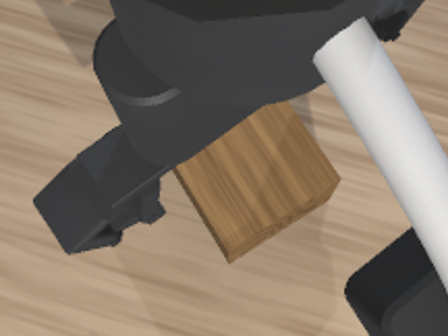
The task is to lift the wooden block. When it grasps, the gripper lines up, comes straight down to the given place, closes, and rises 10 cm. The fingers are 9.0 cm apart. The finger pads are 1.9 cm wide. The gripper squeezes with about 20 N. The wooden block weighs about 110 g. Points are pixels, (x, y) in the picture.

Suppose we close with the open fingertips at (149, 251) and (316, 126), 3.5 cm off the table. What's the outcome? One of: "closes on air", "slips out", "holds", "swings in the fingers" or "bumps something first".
holds
